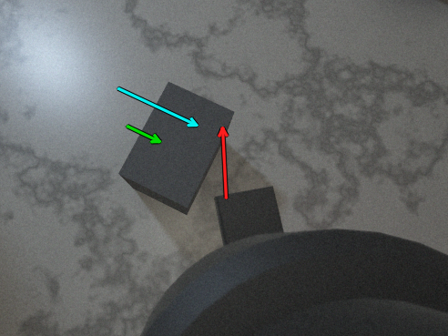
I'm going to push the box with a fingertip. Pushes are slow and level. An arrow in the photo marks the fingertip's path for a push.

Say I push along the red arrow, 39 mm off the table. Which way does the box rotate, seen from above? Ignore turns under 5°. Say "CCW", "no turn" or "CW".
CCW
